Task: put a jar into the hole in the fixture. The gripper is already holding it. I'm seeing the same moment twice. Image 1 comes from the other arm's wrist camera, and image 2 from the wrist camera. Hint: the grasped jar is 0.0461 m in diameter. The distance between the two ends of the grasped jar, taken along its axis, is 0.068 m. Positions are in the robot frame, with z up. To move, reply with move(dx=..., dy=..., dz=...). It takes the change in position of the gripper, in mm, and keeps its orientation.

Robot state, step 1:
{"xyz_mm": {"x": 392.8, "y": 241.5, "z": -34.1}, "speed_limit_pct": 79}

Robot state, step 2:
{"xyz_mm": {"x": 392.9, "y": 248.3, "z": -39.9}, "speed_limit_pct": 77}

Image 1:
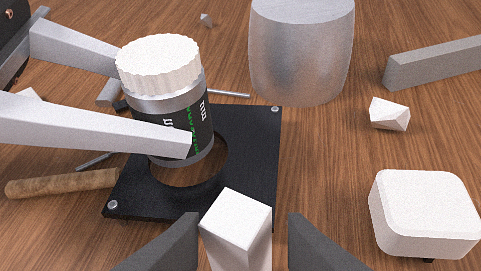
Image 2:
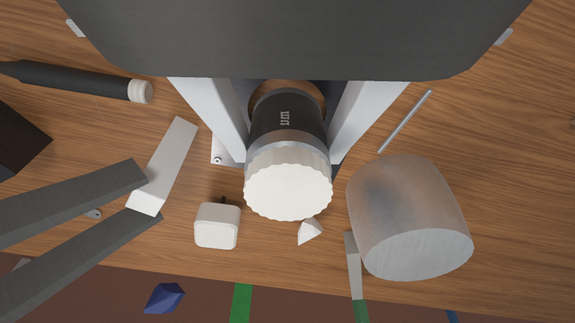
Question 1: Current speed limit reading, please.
77%
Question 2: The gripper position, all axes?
{"x": 392.9, "y": 248.3, "z": -39.9}
